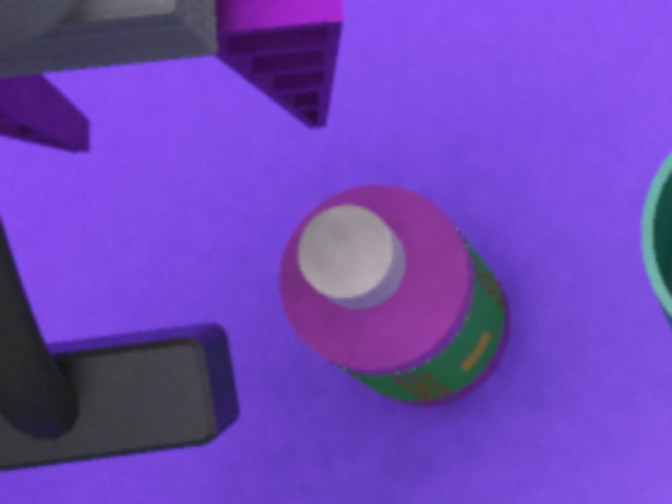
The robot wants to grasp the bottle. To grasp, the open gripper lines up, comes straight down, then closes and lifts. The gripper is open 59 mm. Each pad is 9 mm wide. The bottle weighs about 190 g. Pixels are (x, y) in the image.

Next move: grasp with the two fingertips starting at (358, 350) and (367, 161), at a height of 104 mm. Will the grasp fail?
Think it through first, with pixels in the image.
Way in: clear.
The fingers overlap it by 19 mm from their tips.
Width at the pads: 28 mm
Once gripped, the pads press on it head-on.
Weight: about 190 g
Center of mass: (397, 297), 1 mm horizontally from the middle of where it's gripped
The pads can hold that.
Answer: No.
